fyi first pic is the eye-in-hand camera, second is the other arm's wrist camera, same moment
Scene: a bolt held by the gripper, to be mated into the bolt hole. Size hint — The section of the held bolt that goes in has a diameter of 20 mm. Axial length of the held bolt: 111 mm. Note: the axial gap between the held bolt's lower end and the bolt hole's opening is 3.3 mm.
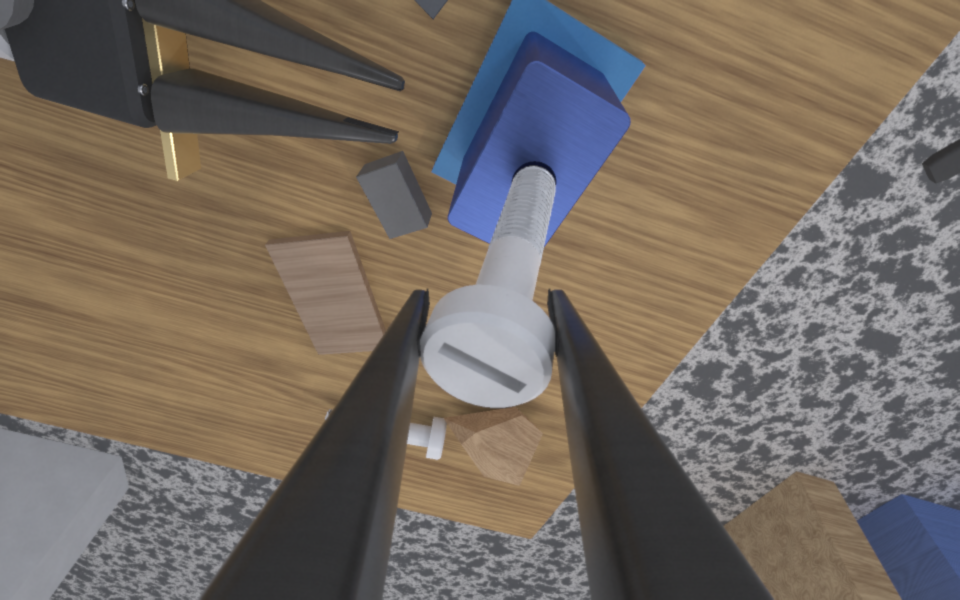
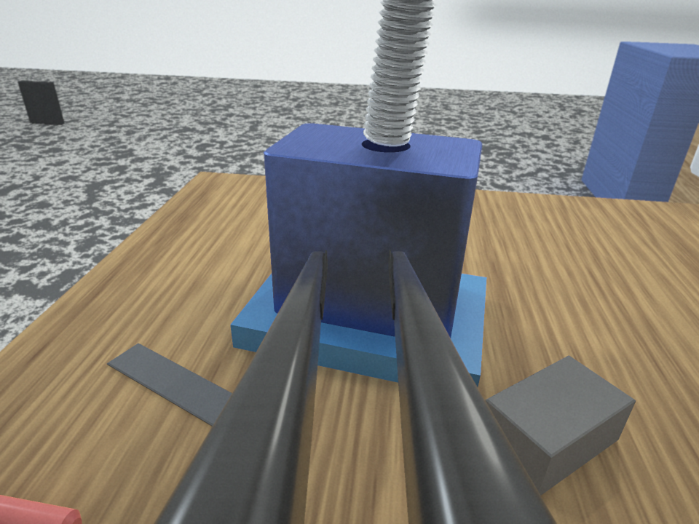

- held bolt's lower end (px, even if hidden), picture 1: (534, 186)
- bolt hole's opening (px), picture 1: (533, 182)
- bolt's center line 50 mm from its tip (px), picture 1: (516, 246)
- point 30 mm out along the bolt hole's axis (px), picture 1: (535, 212)
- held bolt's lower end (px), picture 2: (386, 137)
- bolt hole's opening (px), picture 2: (385, 144)
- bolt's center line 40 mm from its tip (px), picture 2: (403, 33)
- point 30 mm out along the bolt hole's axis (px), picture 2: (390, 68)
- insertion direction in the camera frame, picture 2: [-0.03, 0.86, 0.50]
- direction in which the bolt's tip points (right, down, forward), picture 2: [-0.11, 0.79, 0.61]
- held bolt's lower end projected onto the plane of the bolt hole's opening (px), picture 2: (386, 144)
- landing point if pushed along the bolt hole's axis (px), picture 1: (533, 183)

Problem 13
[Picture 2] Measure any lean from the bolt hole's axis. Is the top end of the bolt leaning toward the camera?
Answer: Yes

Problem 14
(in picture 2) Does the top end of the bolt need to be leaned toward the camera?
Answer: No

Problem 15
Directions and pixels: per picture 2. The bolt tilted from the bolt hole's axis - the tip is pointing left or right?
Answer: left

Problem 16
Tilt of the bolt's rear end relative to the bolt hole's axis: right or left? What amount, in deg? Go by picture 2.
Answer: right, 5°
